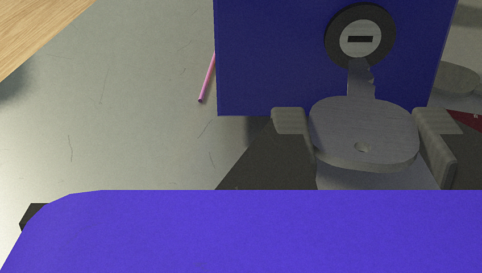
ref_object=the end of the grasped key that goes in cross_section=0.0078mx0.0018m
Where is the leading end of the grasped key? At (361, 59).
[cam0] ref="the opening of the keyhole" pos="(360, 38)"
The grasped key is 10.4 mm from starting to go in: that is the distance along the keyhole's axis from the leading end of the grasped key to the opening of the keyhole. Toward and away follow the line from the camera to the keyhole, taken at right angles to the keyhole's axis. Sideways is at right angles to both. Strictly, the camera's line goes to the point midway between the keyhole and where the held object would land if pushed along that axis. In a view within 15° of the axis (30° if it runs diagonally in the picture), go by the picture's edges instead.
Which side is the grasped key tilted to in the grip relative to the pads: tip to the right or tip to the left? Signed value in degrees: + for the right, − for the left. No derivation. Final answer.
+12

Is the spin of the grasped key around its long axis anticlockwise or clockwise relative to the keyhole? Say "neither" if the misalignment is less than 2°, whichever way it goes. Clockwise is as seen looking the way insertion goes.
neither

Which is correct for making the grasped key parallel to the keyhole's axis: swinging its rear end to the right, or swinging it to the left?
Right

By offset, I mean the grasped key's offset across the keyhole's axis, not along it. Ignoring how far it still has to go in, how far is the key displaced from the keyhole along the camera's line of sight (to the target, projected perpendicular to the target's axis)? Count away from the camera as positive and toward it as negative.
+1 mm

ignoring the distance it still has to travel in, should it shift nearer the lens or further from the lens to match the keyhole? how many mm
nearer the lens, 1 mm

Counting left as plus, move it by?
-2 mm

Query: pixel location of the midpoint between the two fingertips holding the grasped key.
(356, 120)

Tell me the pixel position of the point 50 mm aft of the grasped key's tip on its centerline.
(361, 161)

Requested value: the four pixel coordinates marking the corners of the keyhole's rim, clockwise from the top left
(348, 35), (373, 35), (372, 42), (347, 42)

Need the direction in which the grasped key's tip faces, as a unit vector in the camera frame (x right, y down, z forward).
[0.20, -0.61, 0.77]

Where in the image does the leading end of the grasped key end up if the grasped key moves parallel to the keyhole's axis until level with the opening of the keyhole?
(354, 45)
